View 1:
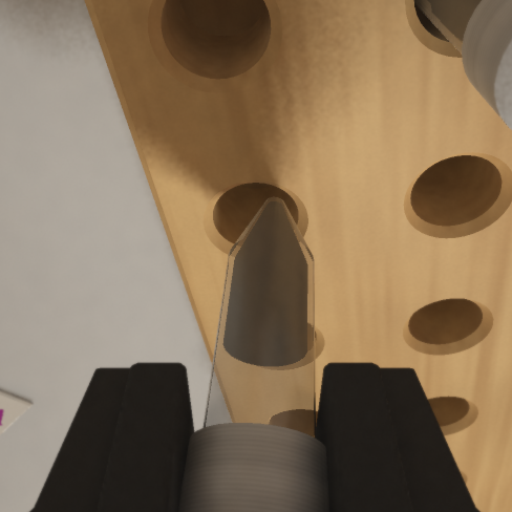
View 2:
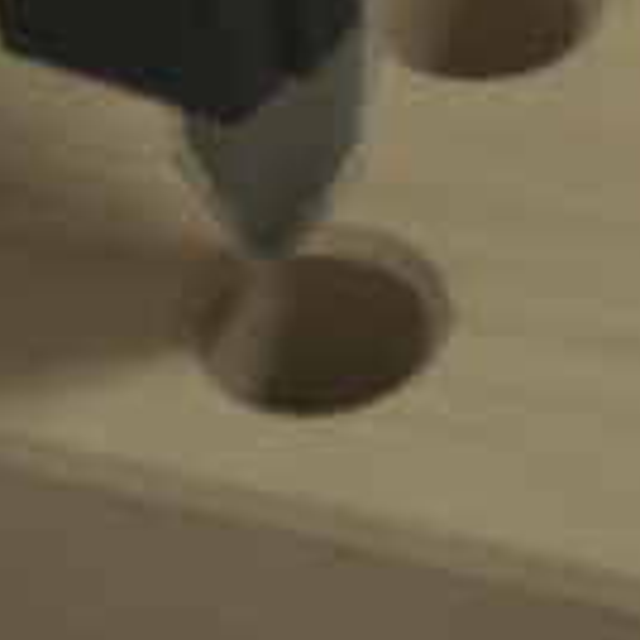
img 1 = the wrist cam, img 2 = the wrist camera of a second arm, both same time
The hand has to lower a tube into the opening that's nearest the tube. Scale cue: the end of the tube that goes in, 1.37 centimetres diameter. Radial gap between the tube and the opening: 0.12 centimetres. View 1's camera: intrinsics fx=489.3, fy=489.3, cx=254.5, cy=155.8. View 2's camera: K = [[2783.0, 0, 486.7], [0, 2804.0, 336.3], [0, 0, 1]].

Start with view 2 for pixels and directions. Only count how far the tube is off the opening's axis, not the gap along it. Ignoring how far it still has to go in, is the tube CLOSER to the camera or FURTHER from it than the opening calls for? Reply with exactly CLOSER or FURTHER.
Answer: FURTHER
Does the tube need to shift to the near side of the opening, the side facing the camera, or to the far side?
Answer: near
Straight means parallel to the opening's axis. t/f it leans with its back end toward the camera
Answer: true
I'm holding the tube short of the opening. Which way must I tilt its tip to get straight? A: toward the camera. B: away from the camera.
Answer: A
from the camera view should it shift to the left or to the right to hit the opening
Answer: to the right
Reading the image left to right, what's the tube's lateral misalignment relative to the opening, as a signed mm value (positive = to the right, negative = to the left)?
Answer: -2.6 mm
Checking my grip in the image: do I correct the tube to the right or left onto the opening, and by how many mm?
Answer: Right, 2.6 mm
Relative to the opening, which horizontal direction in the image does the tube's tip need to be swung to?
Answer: Right
